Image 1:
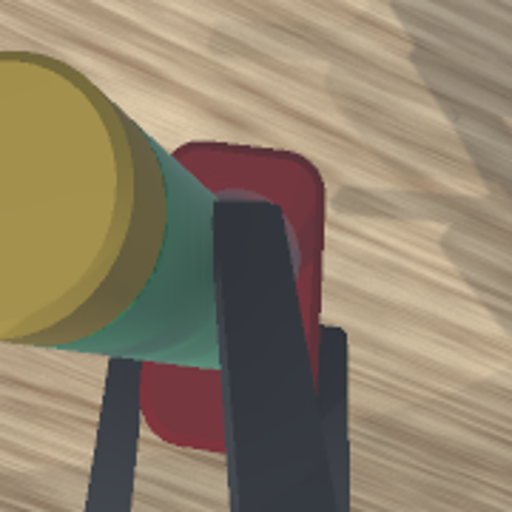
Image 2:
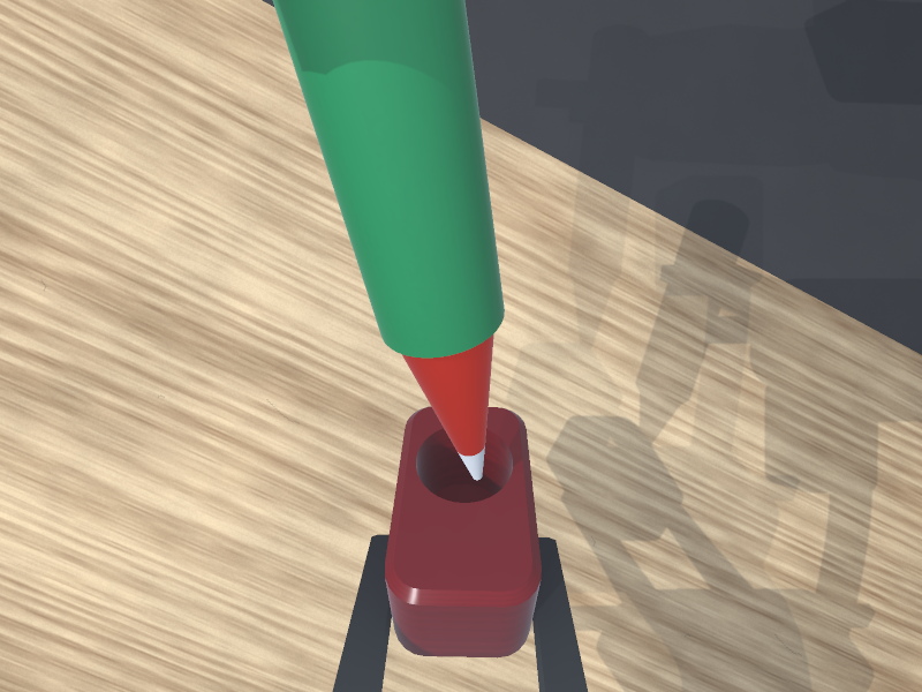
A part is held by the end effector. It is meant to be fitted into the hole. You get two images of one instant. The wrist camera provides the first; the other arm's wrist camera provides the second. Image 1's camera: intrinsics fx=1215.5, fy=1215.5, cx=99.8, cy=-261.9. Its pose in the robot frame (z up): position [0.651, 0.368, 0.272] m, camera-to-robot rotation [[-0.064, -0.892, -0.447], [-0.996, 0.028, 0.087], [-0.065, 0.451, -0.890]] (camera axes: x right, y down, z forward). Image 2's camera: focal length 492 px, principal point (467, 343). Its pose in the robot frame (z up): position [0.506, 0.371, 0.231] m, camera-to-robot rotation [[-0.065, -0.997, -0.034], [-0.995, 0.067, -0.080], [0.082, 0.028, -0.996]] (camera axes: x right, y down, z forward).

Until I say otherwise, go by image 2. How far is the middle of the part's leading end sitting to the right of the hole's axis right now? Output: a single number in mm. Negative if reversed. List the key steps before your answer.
Leading end at (477, 476), hole at (464, 460)
Gap along the axis ≈ 5.8 mm
Pushed straight in, it lands at (476, 493)
Its miss has a component of 13.2 px to the right
Scale that way ≈ 4.72 px/mm
Offset = 13.2 / 4.72 = 2.8 mm
Answer: 2.8
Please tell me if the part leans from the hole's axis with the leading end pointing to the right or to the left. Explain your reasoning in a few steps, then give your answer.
Leading end at (477, 476)
50 mm back along its center line: (426, 248)
If it were straight, that would be at (487, 246)
The difference has a component of 61.0 px to the left
At about 7.35 px/mm, that's 61.0 / 7.35 = 8.3 mm
Its tail end leans asin(8.3 / 50) = 10° that way, so its leading end points to the right
Answer: right
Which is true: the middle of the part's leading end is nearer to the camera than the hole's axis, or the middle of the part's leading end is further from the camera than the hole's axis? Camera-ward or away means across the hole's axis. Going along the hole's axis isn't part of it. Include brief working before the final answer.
Leading end at (477, 476), hole at (464, 460)
Gap along the axis ≈ 5.8 mm
Pushed straight in, it lands at (476, 493)
Its miss has a component of 32.6 px nearer to the camera
Scale that way ≈ 3.92 px/mm
Offset = 32.6 / 3.92 = 8.3 mm
Answer: nearer
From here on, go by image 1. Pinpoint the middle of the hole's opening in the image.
(237, 254)
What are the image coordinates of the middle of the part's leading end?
(250, 309)
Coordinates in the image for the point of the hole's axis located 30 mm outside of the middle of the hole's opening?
(243, 239)
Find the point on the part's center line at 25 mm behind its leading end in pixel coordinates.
(228, 298)
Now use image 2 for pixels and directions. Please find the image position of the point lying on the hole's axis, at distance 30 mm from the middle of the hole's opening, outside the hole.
(466, 354)
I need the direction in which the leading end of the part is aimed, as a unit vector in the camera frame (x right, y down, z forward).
[0.15, 0.78, 0.60]
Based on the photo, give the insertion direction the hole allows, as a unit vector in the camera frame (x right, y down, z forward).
[-0.01, 0.79, 0.62]
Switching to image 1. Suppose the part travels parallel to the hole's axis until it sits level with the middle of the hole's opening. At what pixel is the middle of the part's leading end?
(249, 310)
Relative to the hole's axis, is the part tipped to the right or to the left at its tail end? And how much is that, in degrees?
9 degrees left
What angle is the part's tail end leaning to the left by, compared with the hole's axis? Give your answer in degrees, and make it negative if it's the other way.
9
